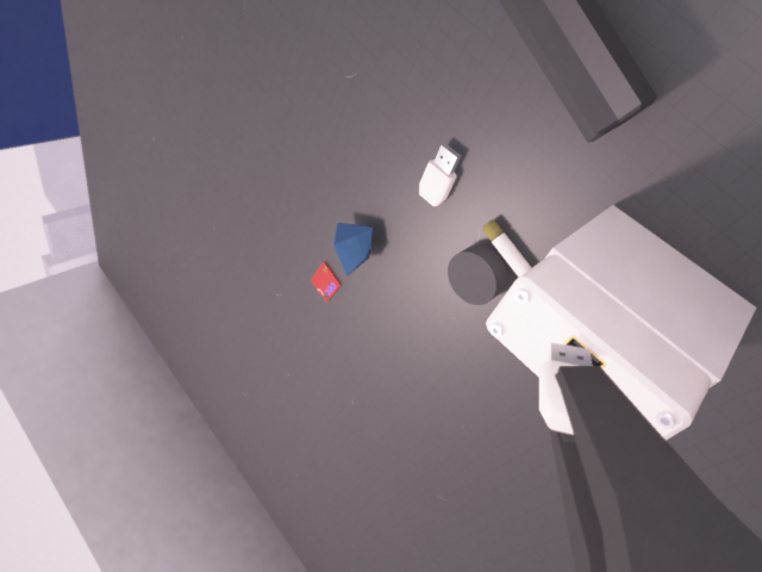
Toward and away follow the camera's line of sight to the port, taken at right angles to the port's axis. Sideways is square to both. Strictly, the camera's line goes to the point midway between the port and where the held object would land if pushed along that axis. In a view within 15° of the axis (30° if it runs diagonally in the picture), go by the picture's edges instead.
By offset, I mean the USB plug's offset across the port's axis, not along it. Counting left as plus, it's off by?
4 mm
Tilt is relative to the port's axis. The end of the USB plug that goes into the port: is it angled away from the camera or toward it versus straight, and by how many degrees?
Away from the camera, 12°
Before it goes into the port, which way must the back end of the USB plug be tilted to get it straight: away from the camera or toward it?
The back end must be tilted 12° away from the camera.
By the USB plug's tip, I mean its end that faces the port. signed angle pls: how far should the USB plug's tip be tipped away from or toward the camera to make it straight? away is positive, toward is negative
-12°
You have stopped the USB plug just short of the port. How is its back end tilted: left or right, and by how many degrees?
Right, 25°
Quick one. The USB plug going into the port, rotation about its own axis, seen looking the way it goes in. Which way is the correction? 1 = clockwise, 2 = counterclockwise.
1
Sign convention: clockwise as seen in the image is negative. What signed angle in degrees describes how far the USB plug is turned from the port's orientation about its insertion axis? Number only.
21
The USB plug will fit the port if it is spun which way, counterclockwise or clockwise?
clockwise
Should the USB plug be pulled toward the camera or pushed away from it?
pushed
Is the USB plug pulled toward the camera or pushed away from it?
pulled
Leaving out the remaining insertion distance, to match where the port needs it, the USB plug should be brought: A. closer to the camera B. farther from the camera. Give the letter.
B
